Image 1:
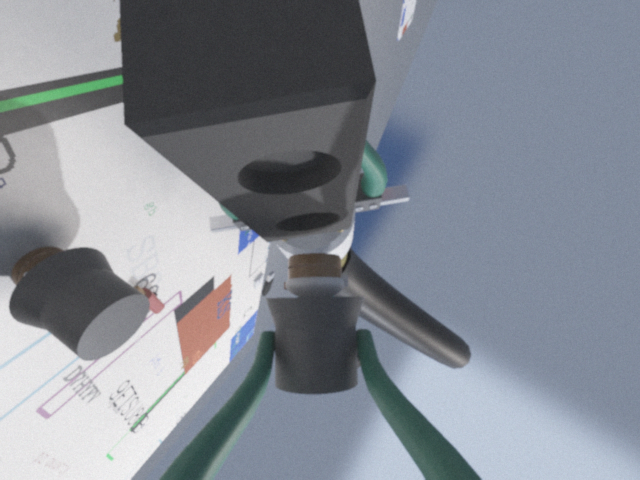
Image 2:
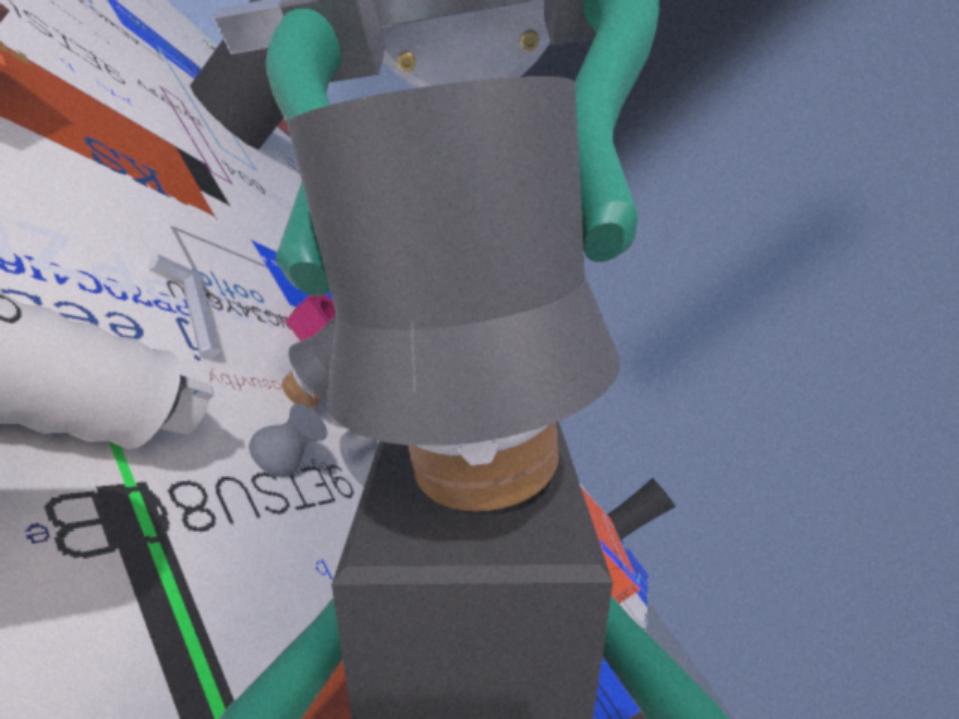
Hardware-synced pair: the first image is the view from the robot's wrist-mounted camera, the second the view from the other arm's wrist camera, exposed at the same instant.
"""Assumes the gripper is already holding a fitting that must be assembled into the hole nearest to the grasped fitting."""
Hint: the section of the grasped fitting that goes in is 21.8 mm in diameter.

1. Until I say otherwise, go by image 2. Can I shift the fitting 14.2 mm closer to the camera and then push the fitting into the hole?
Not yet. That move goes the wrong way. Swing the fitting's rear end 7.8° right, pivoting on its tip. Shift the fitting 14.2 mm farther from the camera. Then guide it straight in.

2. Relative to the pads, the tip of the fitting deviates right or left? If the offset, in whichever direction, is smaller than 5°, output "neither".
neither
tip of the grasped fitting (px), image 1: (314, 256)
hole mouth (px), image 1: (308, 222)
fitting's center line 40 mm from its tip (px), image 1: (316, 358)
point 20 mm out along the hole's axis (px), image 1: (316, 274)
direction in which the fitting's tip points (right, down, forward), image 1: [-0.02, -0.98, 0.19]
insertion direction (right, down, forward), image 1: [-0.15, -0.97, 0.19]
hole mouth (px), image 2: (485, 470)
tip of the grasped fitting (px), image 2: (486, 464)
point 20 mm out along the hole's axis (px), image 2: (486, 374)
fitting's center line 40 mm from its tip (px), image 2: (445, 190)
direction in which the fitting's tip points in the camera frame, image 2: [0.13, 0.92, 0.38]
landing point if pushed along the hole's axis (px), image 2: (486, 523)
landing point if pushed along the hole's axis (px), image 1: (310, 230)

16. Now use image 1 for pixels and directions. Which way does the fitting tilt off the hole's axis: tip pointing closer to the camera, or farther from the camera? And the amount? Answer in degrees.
closer, 0.6°
